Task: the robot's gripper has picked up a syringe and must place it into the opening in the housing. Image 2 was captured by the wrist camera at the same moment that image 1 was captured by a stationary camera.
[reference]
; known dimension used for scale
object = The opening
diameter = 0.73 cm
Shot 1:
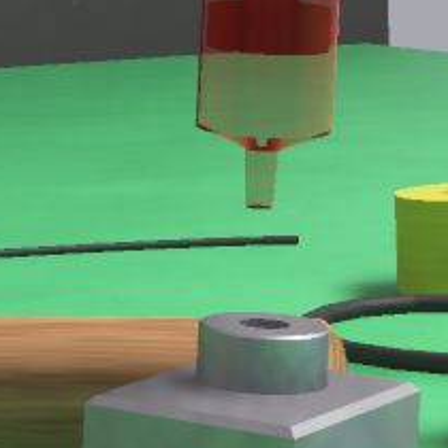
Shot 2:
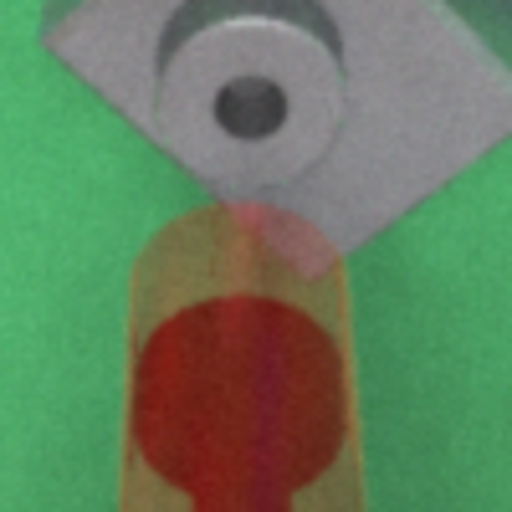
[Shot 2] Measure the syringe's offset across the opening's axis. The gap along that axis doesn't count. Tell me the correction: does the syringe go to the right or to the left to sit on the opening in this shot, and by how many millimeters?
To the right, 1.5 millimeters

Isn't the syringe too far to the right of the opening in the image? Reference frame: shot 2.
No

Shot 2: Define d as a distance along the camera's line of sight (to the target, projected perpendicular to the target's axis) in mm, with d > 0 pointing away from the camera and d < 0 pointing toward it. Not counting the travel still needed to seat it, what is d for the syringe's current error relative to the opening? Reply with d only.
1.2
